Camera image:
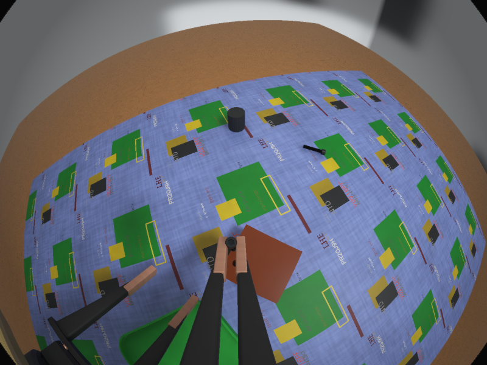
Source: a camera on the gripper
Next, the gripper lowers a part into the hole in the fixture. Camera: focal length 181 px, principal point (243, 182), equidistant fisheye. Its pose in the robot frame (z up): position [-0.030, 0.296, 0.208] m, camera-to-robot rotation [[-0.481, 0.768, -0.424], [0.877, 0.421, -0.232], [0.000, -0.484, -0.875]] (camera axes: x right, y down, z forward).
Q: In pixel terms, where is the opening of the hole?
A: (235, 263)

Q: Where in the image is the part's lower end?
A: (233, 248)

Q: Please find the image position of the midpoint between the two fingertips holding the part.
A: (232, 241)

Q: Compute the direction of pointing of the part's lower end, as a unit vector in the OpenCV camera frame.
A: [0.00, 0.48, 0.88]

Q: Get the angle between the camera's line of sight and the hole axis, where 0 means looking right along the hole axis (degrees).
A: 4°

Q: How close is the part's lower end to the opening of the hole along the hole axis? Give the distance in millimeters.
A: Can't tell exactly from nearly end-on: about 0 to 17 mm. A side view would settle it.

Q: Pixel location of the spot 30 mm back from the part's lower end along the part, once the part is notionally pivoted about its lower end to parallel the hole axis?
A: (231, 243)

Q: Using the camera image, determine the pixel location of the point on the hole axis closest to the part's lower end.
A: (235, 262)

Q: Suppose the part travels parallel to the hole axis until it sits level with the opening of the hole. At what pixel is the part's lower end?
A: (233, 249)

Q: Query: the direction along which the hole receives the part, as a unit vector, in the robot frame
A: [0.00, 0.00, -1.00]

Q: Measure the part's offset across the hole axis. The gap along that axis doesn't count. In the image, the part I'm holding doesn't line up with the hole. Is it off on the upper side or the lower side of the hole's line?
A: upper

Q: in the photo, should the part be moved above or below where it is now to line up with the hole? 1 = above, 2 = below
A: 2

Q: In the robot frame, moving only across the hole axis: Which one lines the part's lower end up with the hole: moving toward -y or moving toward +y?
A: +y

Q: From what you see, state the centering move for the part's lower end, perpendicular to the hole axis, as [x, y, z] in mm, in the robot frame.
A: [11.5, 8.5, 0.0]
